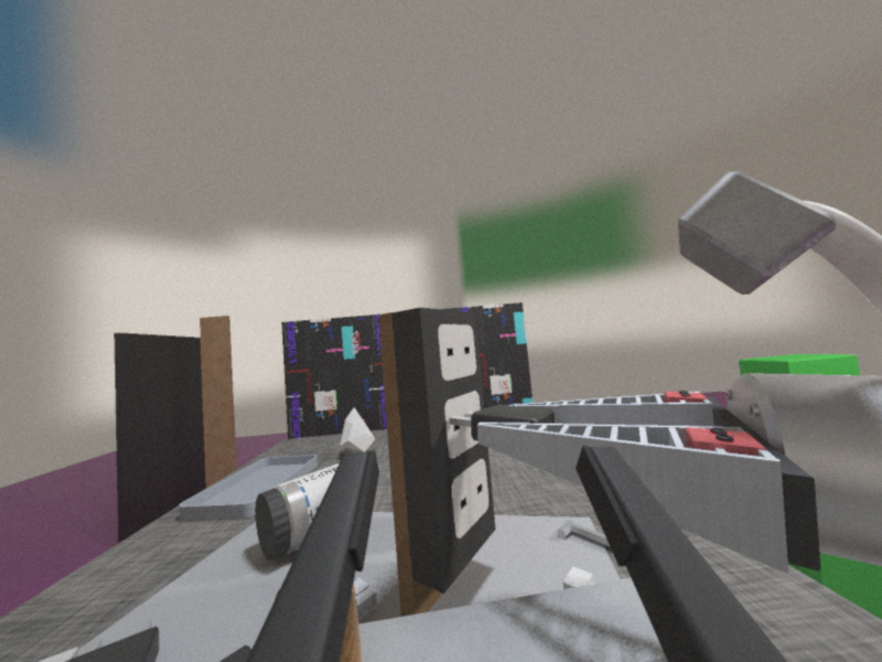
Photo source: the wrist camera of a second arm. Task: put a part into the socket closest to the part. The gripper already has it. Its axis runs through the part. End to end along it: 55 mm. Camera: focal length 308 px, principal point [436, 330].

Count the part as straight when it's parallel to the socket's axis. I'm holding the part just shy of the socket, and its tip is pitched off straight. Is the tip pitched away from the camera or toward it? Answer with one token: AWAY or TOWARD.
TOWARD
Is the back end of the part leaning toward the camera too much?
No
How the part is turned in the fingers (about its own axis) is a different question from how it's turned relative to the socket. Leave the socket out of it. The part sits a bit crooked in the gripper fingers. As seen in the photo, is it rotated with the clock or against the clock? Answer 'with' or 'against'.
with
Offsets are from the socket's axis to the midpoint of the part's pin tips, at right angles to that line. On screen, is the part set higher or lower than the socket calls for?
higher
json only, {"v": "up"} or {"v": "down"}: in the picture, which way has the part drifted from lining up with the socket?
{"v": "up"}
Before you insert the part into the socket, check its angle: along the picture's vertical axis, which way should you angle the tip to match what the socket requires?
Down
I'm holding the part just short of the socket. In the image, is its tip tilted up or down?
Up
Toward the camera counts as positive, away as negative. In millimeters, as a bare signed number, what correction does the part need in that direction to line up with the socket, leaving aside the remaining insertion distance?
-9.3
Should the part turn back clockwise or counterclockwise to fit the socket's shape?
counterclockwise
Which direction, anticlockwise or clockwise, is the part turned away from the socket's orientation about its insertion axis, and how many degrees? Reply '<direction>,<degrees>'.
clockwise,5
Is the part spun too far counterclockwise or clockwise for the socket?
Clockwise
